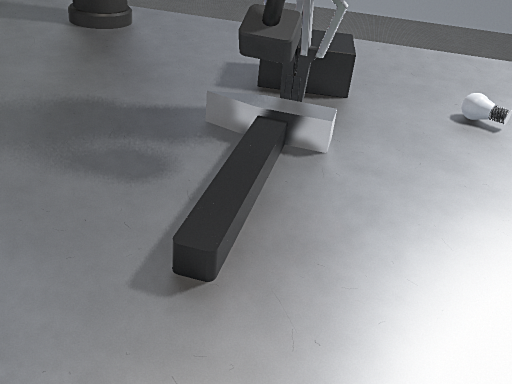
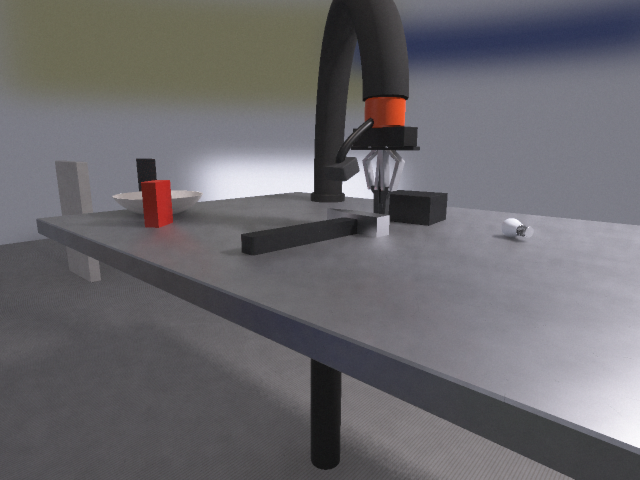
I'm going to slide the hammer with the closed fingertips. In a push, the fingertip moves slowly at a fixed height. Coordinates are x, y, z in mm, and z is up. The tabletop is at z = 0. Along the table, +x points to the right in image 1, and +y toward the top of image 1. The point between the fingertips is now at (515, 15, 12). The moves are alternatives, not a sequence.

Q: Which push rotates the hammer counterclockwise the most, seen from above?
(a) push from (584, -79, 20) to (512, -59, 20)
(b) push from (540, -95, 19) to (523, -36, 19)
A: (b)

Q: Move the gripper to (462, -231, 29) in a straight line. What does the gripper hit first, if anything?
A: The hammer

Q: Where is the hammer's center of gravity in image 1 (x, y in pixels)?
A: (276, 125)

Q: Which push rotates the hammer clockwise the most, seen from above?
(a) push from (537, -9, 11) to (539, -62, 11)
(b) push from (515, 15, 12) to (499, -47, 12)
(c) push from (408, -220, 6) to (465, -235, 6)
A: (a)

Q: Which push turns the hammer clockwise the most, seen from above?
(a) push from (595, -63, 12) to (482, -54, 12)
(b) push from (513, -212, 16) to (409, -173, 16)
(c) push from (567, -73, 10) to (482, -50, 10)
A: (b)

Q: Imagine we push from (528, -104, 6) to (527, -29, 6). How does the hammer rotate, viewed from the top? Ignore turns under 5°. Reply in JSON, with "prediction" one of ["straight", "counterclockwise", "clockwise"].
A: {"prediction": "counterclockwise"}

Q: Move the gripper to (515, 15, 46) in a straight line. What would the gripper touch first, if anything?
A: Nothing

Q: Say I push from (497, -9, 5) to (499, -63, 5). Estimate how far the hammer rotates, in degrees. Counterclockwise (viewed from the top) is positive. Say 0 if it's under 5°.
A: 0

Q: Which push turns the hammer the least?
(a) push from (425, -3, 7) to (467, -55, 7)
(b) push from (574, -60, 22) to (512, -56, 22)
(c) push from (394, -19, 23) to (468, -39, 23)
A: (b)

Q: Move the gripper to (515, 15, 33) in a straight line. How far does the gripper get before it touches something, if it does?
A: All the way
